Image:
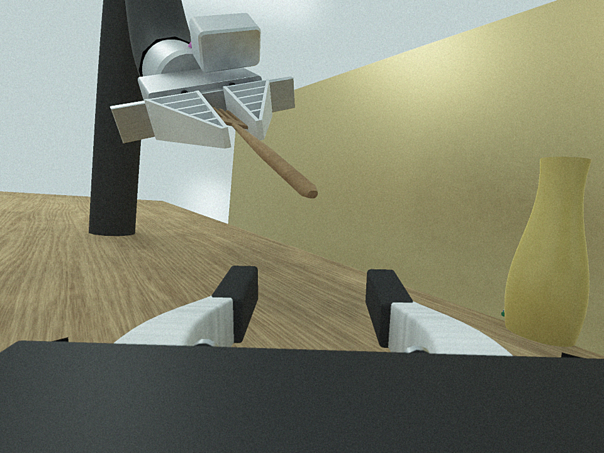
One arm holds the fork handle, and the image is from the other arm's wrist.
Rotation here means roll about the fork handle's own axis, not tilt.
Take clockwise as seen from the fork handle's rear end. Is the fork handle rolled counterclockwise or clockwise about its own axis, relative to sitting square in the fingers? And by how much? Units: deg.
Counterclockwise, 23°
